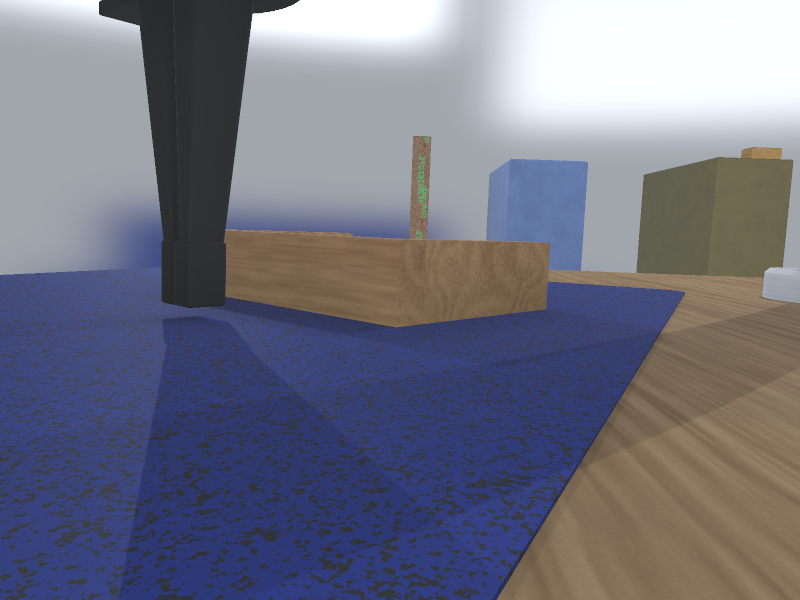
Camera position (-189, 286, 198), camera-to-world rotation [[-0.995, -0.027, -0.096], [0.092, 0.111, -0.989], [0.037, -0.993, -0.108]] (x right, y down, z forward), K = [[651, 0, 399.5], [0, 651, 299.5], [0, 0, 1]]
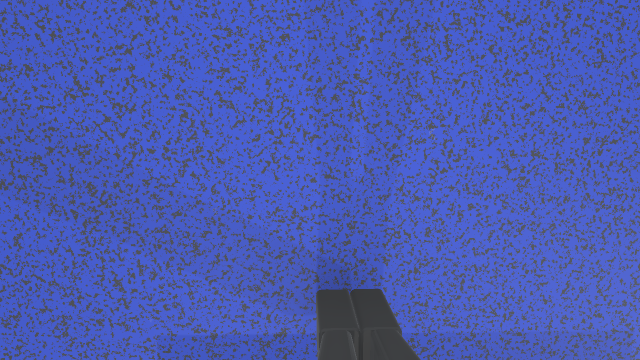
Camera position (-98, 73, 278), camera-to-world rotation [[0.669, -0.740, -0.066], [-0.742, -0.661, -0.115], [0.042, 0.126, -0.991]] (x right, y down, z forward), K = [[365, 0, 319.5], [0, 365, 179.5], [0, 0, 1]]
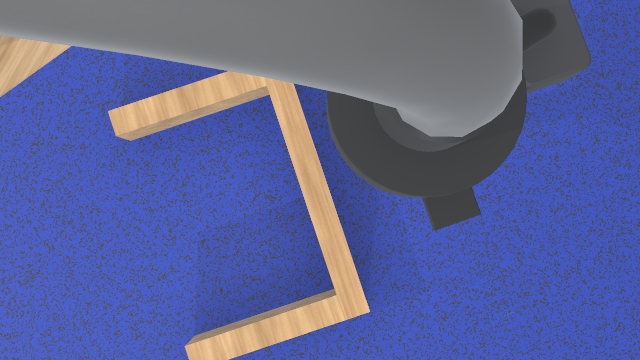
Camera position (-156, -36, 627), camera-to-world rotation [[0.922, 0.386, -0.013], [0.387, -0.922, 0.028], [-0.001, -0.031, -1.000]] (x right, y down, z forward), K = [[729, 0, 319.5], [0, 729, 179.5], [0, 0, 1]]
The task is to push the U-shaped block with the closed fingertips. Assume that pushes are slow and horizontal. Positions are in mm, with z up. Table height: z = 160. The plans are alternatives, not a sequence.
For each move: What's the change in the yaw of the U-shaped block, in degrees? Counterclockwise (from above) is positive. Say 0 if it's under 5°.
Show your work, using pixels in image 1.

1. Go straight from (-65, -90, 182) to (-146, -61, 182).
Center of mass: (333, 267)
Path: (115, 247) to (255, 254)
Looking along the push, its line passes 2 mm right of the center of mass.
The fingertip meets that side 61° from head-on, so it slides along it, and the force ends up left of the center of mass.
That turns it clockwise.
Answer: -11

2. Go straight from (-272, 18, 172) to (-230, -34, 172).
Center of mass: (333, 267)
Path: (534, 296) to (420, 282)
Looking along the push, its line passes 25 mm right of the center of mass.
Pushing on the right turns it counterclockwise.
Answer: 7

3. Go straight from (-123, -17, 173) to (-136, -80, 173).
Center of mass: (333, 267)
Path: (192, 276) to (241, 268)
Looking along the push, its line passes 56 mm left of the center of mass.
Pushing on the left turns it clockwise.
Answer: -14

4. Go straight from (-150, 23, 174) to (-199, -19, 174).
Center of mass: (333, 267)
Path: (240, 282) to (358, 278)
Looking along the push, its line passes 29 mm right of the center of mass.
Pushing on the right turns it counterclockwise.
Answer: 14

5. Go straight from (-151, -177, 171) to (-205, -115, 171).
Center of mass: (333, 267)
Path: (283, 262) to (364, 270)
Looking along the push, its line passes 59 mm left of the center of mass.
Pushing on the left turns it clockwise.
Answer: -15

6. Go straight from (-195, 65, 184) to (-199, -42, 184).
Center of mass: (333, 267)
Path: (355, 267) to (358, 254)
Looking along the push, its line passes 13 mm right of the center of mass.
Pushing on the right turns it counterclockwise.
Answer: 17
